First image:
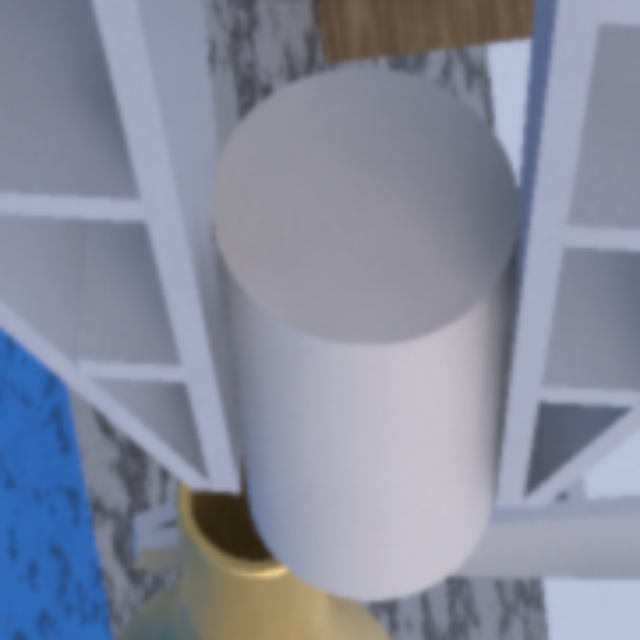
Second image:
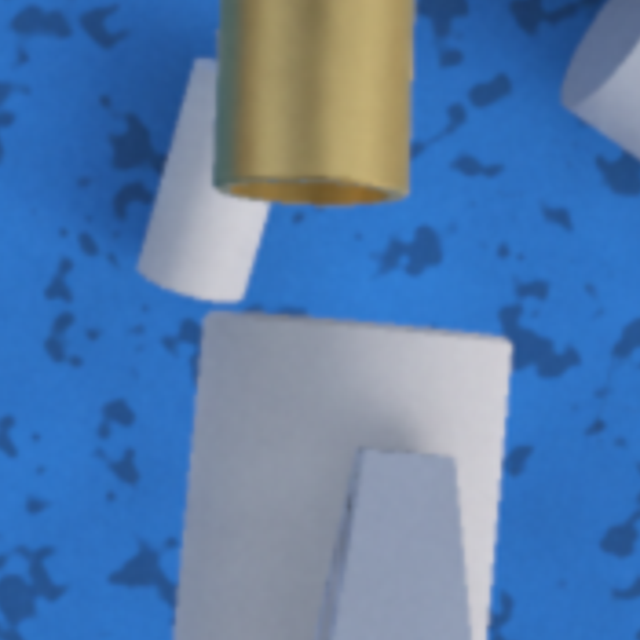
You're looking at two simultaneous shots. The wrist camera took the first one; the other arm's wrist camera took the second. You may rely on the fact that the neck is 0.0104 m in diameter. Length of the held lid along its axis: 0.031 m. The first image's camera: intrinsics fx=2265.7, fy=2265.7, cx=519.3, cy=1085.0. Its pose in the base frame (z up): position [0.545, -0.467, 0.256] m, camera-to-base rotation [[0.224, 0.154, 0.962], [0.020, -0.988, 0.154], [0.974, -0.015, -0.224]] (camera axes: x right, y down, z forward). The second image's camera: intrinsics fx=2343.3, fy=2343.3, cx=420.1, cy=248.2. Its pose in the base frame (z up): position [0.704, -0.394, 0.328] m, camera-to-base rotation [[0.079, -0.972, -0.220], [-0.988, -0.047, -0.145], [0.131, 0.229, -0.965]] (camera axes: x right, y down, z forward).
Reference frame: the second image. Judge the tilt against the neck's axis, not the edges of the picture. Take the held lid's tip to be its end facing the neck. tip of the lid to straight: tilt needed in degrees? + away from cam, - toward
+3°

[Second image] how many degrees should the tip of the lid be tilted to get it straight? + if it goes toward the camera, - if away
-3°

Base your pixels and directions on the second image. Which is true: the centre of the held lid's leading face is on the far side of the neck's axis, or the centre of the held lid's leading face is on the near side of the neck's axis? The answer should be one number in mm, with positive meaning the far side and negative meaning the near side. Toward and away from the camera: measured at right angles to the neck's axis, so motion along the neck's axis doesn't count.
-7

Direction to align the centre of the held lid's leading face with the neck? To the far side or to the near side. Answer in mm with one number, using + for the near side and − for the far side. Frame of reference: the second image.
-7

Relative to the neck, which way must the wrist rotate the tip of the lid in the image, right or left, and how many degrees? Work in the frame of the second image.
Left, 3 degrees

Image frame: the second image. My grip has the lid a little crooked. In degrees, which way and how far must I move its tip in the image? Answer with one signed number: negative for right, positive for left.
3°
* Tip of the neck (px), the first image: (254, 500)
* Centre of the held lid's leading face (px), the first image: (371, 488)
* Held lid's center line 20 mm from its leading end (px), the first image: (368, 318)
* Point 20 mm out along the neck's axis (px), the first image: (254, 358)
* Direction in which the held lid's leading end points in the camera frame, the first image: [-0.06, 0.20, 0.98]
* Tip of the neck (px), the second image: (310, 193)
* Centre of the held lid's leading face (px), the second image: (358, 325)
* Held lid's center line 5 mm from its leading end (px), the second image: (349, 426)
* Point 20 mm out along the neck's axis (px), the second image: (296, 574)
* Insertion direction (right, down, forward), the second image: [0.03, -0.99, 0.11]
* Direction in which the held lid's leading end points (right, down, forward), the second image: [0.09, -0.99, 0.06]
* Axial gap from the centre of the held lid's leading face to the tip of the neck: 7 mm
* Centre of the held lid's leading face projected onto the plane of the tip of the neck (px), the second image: (363, 176)
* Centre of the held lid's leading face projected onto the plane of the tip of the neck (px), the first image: (365, 534)
